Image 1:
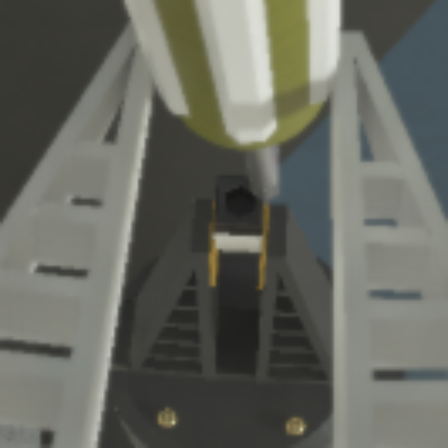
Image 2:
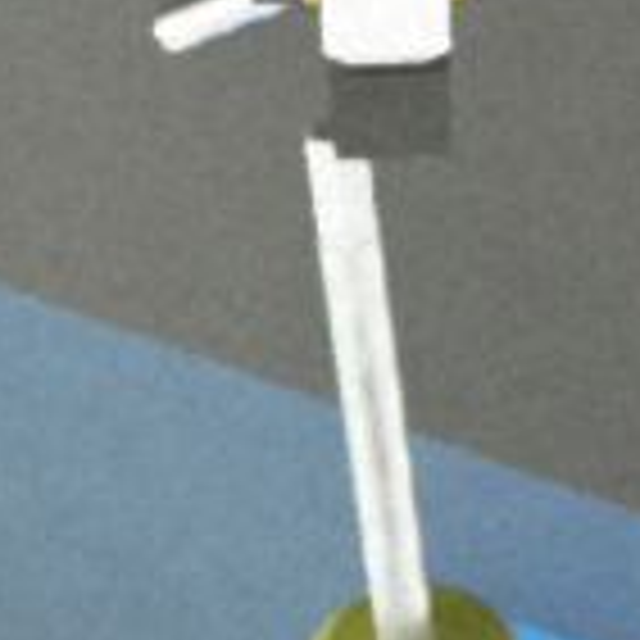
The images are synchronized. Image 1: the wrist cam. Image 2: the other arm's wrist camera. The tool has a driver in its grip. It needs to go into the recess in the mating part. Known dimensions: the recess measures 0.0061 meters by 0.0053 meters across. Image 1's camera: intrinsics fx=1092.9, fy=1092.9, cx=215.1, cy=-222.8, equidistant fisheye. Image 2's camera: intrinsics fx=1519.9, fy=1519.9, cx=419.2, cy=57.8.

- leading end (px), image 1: [266, 188]
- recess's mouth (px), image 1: [239, 200]
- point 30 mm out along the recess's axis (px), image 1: [239, 153]
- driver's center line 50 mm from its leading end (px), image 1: [252, 102]
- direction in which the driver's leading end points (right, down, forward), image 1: [0.08, 0.59, 0.80]
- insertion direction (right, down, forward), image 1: [0.02, 0.61, 0.79]
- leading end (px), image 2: [335, 129]
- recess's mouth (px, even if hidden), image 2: [392, 129]
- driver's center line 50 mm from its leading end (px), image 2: [397, 574]
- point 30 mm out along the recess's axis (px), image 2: [408, 415]
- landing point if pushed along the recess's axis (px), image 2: [334, 116]
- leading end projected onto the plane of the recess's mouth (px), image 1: [266, 189]
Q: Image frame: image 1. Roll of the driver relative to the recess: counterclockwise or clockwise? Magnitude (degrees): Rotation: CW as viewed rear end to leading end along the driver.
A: Unclear from this view: somewhere between 14 degrees clockwise and 14 degrees counterclockwise. I'd look again from closer, or from another side.
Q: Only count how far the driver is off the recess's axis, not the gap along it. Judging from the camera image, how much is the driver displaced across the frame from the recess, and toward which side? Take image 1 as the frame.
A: 4.9 mm toward the right
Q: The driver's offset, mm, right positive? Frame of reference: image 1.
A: 4.9 mm
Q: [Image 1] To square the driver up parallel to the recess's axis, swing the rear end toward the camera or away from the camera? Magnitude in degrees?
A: away, 1 degree
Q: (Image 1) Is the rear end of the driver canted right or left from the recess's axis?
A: left
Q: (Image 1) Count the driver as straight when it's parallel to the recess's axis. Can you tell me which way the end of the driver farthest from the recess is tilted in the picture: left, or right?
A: Left
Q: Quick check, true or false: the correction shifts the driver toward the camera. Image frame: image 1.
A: True
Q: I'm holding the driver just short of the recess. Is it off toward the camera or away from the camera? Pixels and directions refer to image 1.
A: It's off away from the camera.
